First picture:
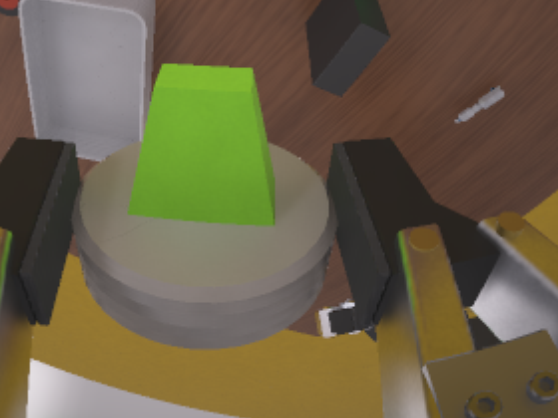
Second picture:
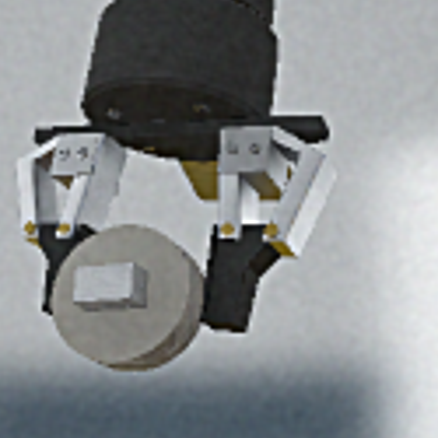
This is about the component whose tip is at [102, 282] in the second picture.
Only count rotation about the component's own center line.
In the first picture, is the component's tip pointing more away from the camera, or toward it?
Away
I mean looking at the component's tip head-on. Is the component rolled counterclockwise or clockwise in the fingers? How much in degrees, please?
Counterclockwise, 6.5 degrees
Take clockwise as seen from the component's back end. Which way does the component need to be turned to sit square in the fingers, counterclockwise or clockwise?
Counterclockwise
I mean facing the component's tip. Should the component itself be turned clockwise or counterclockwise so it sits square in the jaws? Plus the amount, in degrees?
Clockwise, 6.5 degrees
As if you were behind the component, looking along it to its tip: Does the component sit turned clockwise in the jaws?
Yes
